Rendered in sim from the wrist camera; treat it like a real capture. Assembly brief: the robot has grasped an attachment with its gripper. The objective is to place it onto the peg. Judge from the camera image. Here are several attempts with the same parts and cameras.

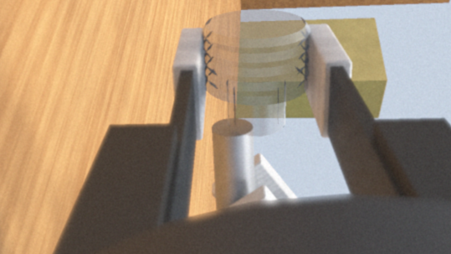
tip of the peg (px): (232, 127)

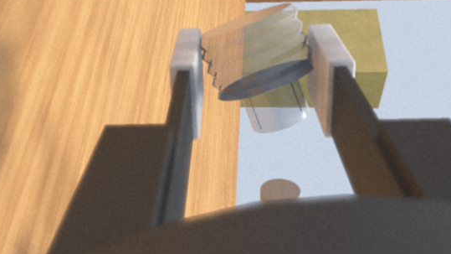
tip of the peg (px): (280, 190)
